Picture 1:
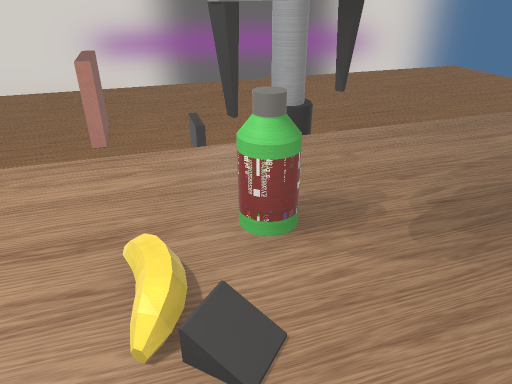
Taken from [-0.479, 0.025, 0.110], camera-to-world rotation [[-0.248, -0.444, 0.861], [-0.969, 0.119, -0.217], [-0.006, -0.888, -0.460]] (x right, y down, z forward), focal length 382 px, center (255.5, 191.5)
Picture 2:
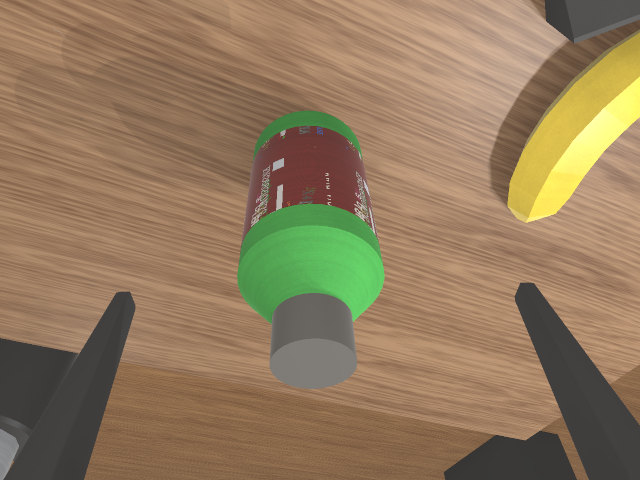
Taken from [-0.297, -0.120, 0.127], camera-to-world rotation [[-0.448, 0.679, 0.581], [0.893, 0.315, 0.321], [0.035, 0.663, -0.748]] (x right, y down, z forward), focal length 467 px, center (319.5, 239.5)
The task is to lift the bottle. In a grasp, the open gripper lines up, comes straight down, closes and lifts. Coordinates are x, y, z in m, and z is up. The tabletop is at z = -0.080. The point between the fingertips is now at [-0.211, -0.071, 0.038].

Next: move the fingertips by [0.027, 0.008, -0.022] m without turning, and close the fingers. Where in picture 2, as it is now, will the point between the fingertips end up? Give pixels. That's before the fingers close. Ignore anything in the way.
[308, 301]

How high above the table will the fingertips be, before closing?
0.096 m

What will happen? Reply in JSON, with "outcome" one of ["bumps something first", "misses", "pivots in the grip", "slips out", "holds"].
{"outcome": "holds"}
